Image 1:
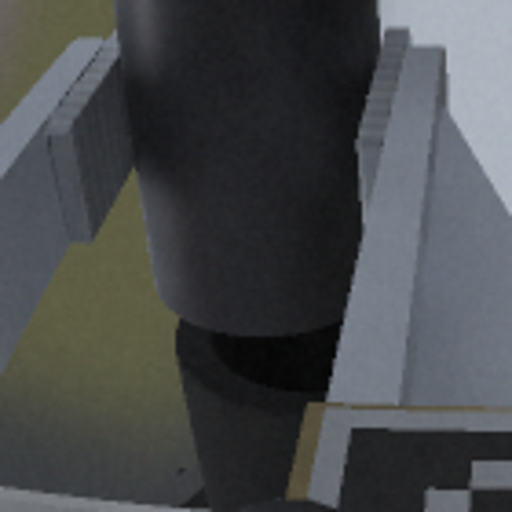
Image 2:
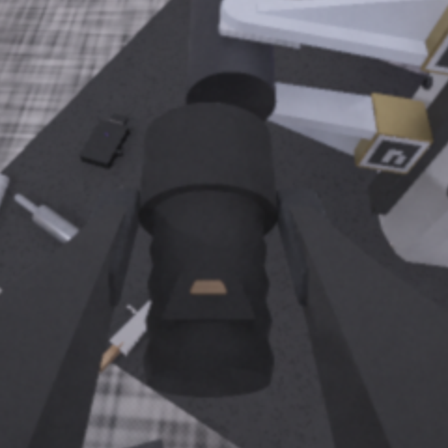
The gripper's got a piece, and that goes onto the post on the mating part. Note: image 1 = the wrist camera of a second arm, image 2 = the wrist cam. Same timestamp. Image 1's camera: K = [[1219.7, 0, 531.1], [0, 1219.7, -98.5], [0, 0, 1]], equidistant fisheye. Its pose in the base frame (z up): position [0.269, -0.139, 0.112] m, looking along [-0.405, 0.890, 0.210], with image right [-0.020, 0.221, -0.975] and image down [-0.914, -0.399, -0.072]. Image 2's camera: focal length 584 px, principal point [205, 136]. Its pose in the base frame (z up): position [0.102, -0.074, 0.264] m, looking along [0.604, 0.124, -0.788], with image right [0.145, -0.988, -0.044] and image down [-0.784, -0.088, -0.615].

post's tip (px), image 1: [272, 264]
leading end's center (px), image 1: [322, 322]
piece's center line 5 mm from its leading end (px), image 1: [327, 362]
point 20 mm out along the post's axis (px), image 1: [292, 425]
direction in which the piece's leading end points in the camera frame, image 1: [-0.02, -0.96, -0.26]
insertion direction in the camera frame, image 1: [0.00, -0.96, -0.29]
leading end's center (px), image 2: [207, 141]
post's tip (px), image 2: [230, 103]
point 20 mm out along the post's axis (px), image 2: [231, 170]
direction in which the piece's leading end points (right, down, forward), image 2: [0.00, -0.81, 0.59]
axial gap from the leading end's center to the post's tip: 10.3 mm
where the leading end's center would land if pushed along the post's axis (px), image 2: [208, 109]
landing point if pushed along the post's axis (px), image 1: [314, 237]
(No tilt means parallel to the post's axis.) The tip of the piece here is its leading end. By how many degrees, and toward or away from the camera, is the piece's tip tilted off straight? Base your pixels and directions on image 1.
2 degrees, away from the camera.
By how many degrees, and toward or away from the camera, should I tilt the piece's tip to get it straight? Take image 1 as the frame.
2 degrees, toward the camera.
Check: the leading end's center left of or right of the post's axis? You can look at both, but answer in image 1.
right
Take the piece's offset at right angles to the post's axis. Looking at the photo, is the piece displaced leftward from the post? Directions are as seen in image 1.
No
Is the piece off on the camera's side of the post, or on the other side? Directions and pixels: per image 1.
the other side
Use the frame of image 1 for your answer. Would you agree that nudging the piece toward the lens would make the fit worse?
No
